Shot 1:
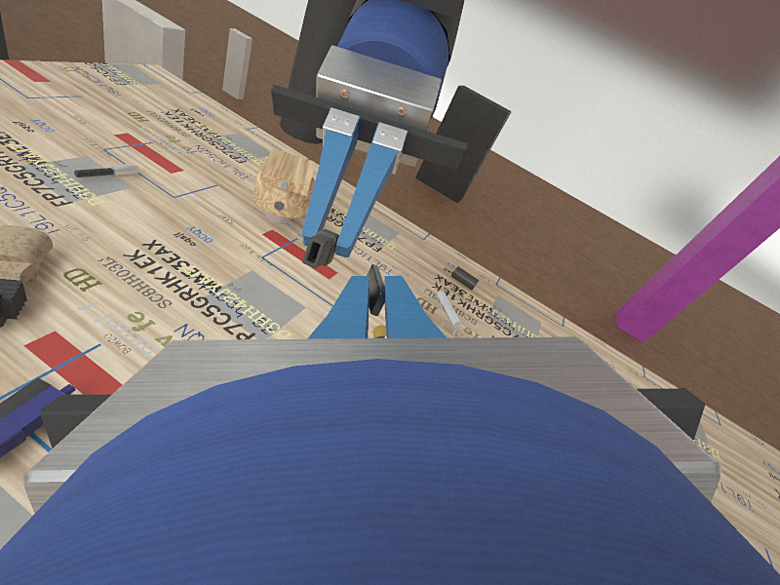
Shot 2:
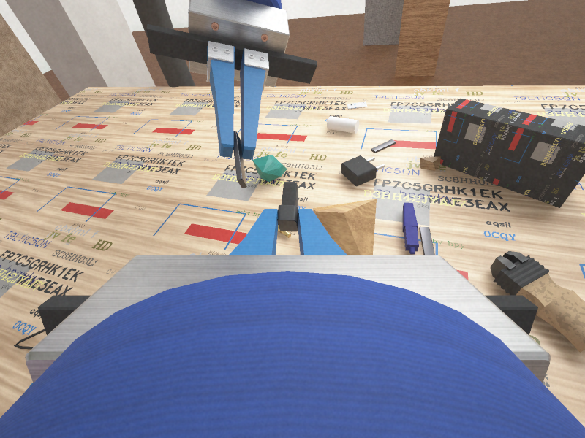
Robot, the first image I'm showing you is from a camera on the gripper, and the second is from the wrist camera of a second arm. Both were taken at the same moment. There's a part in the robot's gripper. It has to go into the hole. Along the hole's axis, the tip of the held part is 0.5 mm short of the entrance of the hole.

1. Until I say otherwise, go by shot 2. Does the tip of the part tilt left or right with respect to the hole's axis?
right

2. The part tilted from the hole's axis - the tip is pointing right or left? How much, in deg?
14 degrees right

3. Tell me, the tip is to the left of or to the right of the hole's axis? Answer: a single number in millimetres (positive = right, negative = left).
-28.2

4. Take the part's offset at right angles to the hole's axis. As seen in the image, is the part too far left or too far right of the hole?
Too far left

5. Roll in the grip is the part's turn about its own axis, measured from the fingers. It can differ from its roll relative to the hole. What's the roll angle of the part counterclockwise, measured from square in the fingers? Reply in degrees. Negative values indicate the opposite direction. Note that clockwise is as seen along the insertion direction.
-26

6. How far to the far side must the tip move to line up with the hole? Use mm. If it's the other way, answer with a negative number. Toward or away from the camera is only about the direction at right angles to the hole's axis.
-4.8

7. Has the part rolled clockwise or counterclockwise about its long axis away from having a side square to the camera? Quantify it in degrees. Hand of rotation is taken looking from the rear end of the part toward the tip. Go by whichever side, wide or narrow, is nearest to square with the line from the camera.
Can't tell exactly from this view: somewhere between 38 degrees clockwise and 8 degrees clockwise. I'd look again from closer, or from another side.

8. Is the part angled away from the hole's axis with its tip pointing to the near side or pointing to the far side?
near side

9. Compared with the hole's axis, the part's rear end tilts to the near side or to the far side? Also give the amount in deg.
5 degrees to the far side
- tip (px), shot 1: [371, 273]
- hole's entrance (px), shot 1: [313, 253]
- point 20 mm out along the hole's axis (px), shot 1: [299, 260]
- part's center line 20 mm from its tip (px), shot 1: [375, 289]
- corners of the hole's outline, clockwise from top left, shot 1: [313, 241], [320, 244], [313, 263], [306, 261]
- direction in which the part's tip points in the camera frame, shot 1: [-0.11, -0.37, 0.92]
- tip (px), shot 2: [242, 184]
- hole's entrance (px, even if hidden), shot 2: [291, 187]
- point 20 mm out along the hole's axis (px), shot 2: [294, 158]
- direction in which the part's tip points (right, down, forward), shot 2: [0.18, 0.88, -0.44]
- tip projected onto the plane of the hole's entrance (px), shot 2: [242, 184]
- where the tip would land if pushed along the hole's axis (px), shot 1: [371, 273]

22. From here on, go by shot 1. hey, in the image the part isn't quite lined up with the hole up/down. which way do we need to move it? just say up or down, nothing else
up
